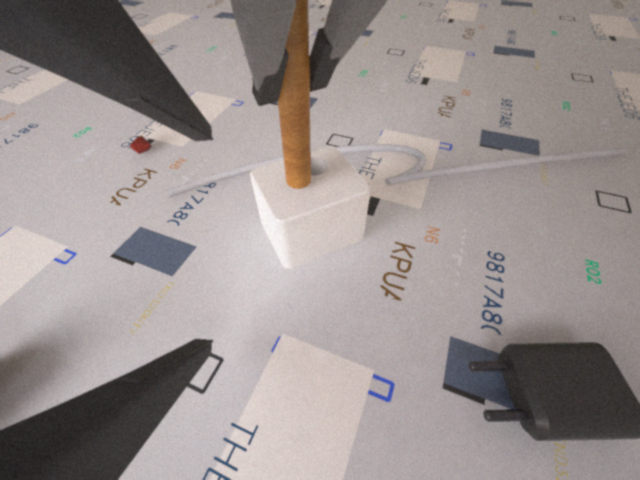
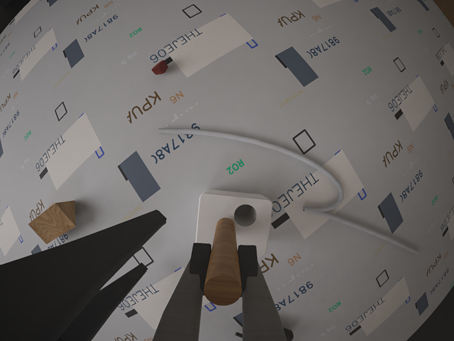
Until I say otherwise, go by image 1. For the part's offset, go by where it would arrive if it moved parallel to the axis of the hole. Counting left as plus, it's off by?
9 mm
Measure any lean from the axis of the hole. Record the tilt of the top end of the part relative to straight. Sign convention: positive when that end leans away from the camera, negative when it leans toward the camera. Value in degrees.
-2.9°
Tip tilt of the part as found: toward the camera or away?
As found, the tip is tilted 2.9° away from the camera.
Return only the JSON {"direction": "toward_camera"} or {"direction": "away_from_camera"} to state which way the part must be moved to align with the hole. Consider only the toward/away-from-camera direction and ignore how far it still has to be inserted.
{"direction": "away_from_camera"}
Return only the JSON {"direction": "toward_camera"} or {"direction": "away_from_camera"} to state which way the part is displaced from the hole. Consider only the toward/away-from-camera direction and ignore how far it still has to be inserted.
{"direction": "toward_camera"}
